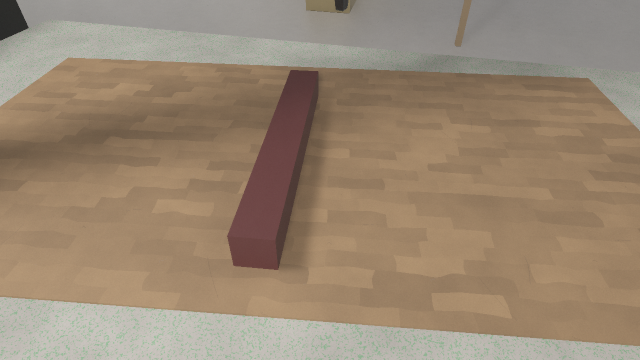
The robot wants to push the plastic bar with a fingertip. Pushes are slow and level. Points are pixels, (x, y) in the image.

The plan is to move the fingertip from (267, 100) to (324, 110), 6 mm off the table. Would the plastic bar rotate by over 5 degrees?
Yes.
